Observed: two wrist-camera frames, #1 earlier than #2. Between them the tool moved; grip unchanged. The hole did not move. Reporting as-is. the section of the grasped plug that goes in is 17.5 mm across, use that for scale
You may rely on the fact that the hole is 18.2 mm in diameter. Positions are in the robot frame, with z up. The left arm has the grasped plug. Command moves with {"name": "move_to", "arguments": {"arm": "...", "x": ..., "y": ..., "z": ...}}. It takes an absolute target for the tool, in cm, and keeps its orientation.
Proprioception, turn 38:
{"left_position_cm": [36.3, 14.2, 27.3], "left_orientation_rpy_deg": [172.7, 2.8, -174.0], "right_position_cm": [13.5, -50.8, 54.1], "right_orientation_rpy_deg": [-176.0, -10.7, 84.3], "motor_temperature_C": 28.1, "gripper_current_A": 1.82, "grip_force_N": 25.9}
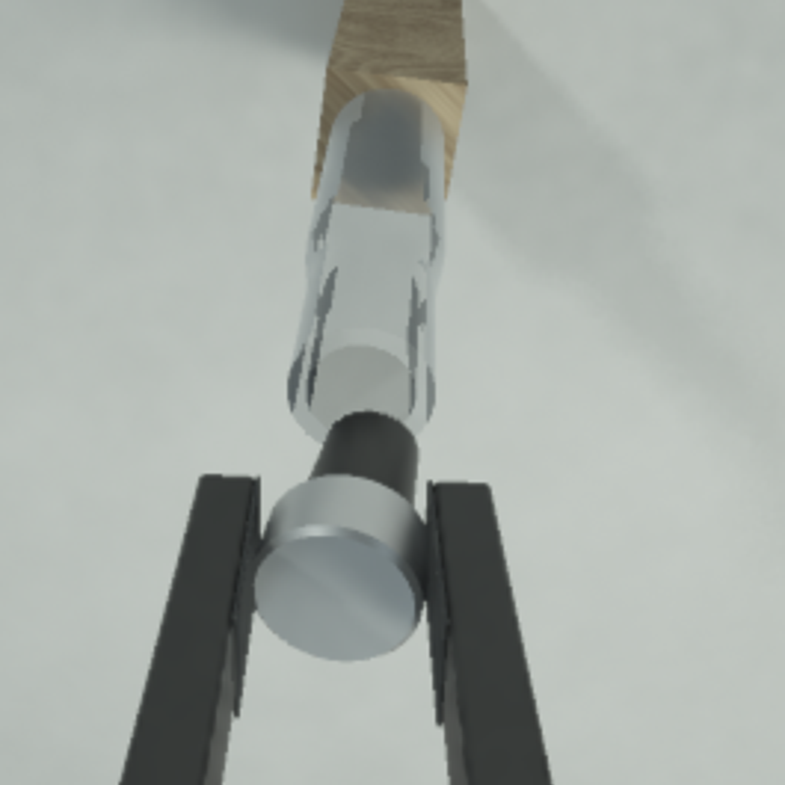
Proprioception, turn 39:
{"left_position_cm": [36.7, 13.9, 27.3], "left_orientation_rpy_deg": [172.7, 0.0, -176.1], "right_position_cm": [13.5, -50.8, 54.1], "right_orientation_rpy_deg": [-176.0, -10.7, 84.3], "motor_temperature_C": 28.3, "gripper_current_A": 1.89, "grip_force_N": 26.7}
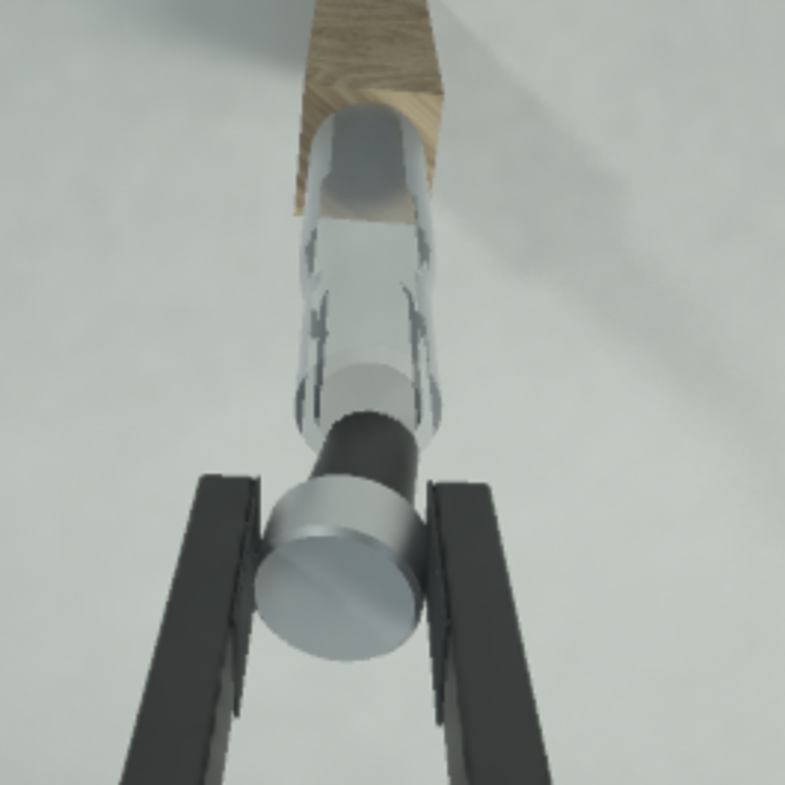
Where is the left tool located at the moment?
[36.7, 13.9, 27.3]
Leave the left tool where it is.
{"name": "move_to", "arguments": {"arm": "left", "x": 36.7, "y": 13.9, "z": 27.3}}
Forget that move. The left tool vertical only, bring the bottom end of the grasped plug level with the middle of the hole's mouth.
{"name": "move_to", "arguments": {"arm": "left", "x": 36.7, "y": 13.9, "z": 26.6}}
